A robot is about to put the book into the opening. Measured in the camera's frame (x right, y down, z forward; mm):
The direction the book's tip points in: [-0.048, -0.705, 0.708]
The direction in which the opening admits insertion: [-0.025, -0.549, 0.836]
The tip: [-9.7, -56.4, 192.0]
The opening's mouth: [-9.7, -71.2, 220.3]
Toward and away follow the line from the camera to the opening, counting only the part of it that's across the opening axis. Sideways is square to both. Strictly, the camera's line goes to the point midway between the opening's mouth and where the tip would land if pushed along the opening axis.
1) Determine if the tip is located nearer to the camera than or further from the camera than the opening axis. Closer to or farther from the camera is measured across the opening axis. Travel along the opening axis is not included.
nearer
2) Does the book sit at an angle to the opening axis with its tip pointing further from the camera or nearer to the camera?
nearer
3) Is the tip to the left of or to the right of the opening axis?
left
